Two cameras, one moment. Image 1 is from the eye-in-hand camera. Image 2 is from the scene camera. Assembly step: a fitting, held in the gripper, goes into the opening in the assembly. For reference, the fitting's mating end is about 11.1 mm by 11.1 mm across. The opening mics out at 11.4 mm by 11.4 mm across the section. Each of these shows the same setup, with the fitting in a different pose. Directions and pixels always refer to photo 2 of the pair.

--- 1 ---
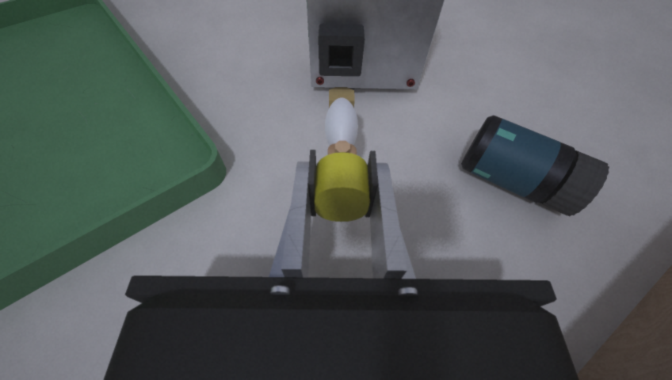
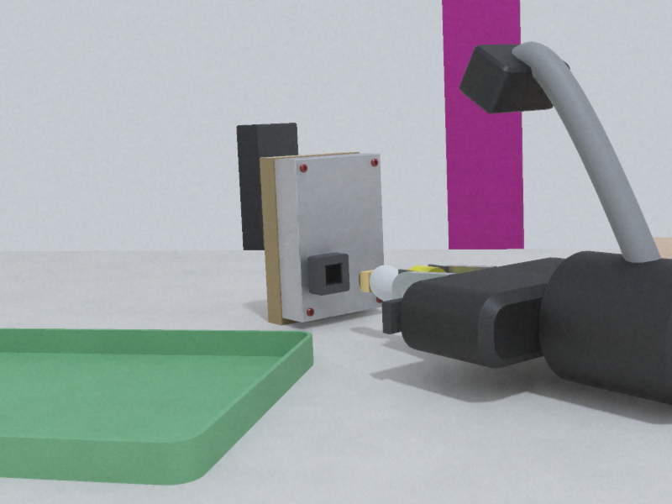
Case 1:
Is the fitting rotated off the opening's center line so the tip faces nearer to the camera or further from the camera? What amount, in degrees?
0 degrees
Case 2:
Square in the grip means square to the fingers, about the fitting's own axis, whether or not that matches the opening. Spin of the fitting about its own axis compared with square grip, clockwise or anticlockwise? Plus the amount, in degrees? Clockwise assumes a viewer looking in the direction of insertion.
0 degrees
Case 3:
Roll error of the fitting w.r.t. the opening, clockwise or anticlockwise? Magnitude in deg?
0 degrees
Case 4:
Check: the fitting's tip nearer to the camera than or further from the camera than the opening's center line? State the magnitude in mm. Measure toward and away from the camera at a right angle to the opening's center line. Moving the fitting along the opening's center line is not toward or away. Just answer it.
0.1 mm further
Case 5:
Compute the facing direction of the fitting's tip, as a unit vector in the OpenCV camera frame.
[-0.61, -0.08, 0.79]

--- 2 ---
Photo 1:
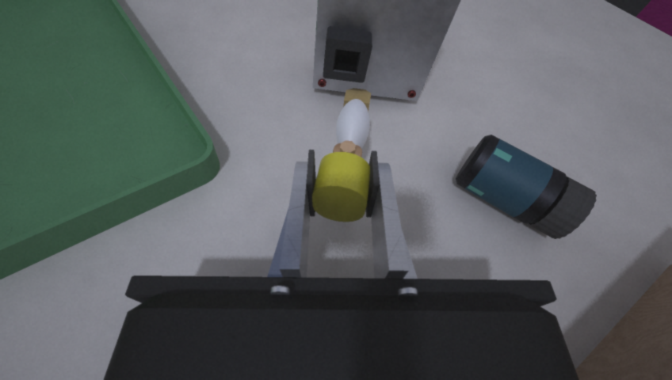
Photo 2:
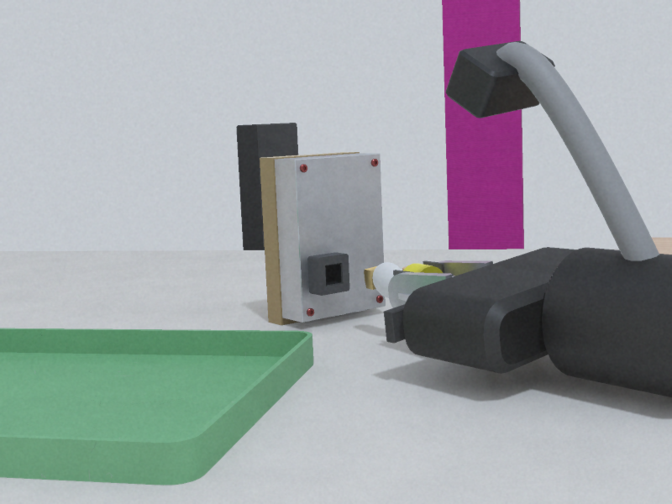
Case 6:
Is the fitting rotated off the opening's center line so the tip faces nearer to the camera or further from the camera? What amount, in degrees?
6 degrees further
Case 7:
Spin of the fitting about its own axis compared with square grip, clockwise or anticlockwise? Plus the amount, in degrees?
0 degrees
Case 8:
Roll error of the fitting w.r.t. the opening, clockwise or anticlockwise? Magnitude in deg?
5 degrees anticlockwise
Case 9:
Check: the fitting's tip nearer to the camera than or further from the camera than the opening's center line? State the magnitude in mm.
6.0 mm further
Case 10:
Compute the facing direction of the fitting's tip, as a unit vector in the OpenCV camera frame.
[-0.51, -0.10, 0.85]
